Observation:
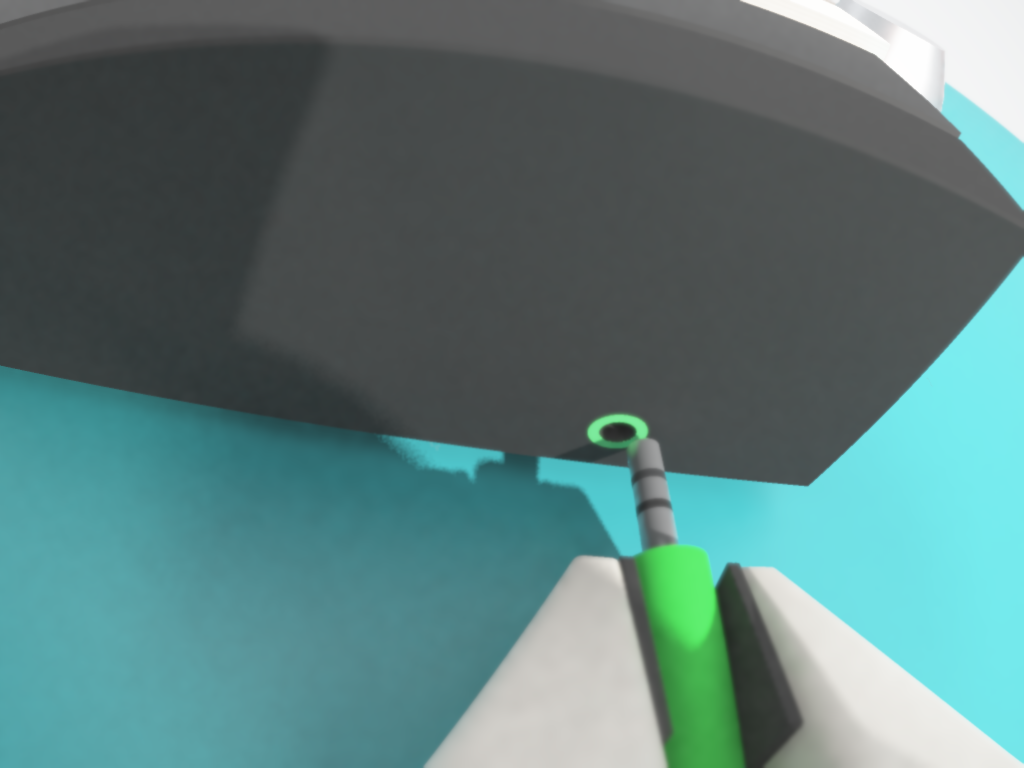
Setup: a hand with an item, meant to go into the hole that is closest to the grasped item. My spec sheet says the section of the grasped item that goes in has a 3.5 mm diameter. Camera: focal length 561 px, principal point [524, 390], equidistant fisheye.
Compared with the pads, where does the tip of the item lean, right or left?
Left
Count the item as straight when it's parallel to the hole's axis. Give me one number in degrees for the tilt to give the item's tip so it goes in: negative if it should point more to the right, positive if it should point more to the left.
-6°
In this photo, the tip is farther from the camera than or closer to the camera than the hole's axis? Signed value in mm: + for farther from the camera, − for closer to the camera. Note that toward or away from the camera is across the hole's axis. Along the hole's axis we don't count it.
0.6
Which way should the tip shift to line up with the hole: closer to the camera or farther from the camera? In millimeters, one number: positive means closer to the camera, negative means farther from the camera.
0.6
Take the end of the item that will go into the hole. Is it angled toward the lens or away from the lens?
Away from the lens
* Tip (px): [641, 444]
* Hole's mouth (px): [617, 432]
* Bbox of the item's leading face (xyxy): [630, 437, 653, 451]
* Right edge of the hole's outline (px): [636, 431]
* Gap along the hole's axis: 1.4 mm
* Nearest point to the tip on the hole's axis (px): [618, 443]
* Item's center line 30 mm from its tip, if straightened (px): [648, 742]
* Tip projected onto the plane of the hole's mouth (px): [641, 433]
